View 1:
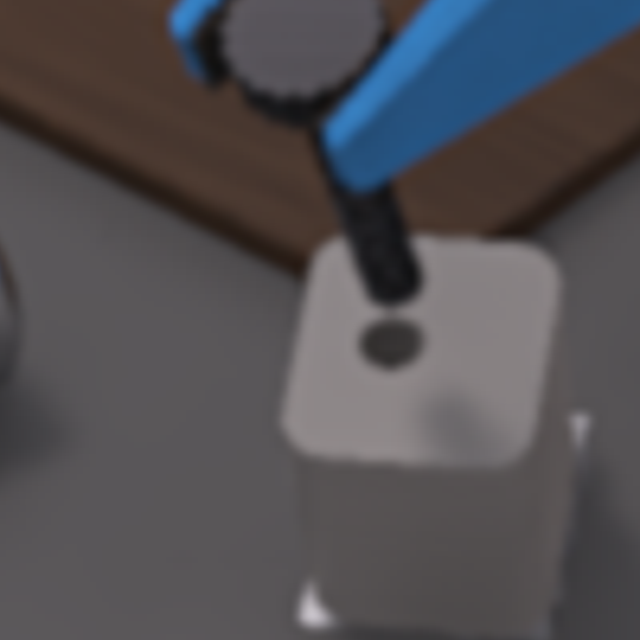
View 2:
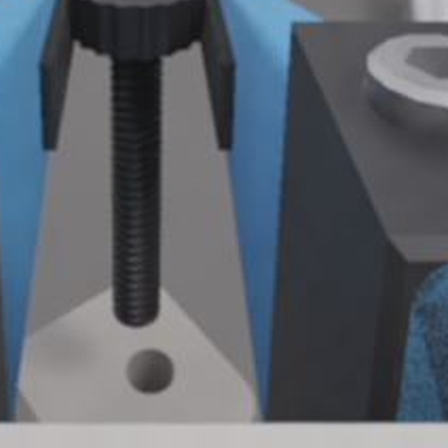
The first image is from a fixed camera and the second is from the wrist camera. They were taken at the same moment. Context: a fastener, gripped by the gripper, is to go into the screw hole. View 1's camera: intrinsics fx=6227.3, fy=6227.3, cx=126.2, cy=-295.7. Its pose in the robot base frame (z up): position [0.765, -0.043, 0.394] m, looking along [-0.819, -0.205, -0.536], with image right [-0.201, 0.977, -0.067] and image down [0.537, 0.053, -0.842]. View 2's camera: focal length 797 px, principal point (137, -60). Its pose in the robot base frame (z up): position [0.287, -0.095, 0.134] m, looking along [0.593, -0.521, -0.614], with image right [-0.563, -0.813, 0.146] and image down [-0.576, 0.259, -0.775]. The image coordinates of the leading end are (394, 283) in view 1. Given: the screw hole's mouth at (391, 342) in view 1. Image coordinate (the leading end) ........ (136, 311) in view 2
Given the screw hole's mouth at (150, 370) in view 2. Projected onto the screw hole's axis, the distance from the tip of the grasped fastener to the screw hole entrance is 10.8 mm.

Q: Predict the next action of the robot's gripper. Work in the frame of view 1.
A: Swing the fastener's rear end 6.4° right and 5.1° farther from the camera, pivoting on its leading end. Move the fastener 1.0 mm left and 1.4 mm farther from the camera. Then guide it straight in.
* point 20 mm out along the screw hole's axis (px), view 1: (373, 211)
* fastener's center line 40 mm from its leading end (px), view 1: (309, 45)
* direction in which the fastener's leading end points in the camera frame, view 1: [0.22, 0.59, 0.78]
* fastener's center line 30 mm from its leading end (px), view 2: (136, 91)
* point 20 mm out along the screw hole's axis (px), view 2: (151, 257)
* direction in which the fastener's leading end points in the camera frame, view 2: [0.00, 0.95, 0.31]
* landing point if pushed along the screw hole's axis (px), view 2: (136, 369)
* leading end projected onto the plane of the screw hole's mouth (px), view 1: (403, 353)
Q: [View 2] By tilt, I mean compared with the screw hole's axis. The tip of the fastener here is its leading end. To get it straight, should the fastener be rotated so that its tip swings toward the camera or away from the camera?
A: Away from the camera
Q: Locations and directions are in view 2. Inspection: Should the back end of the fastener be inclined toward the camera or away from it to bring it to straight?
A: The back end should be inclined 8.2° toward the camera.
